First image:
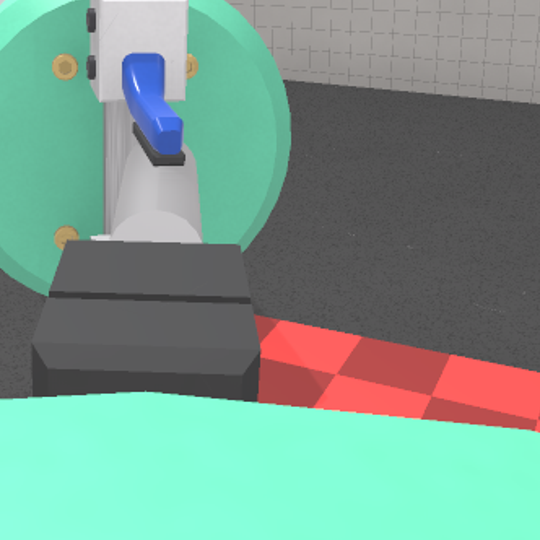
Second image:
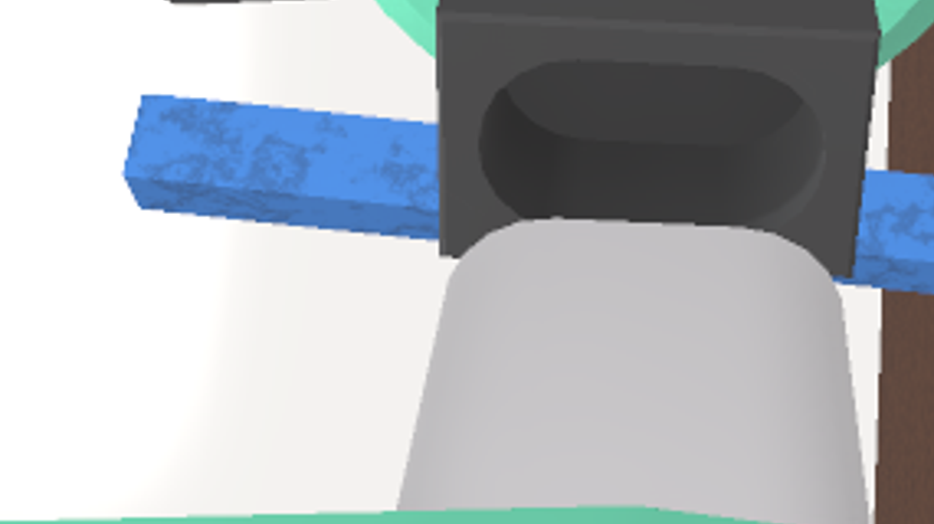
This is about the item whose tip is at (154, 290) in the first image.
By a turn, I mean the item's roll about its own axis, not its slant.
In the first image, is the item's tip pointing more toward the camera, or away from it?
toward

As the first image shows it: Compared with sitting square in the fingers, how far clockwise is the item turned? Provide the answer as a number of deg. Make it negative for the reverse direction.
0
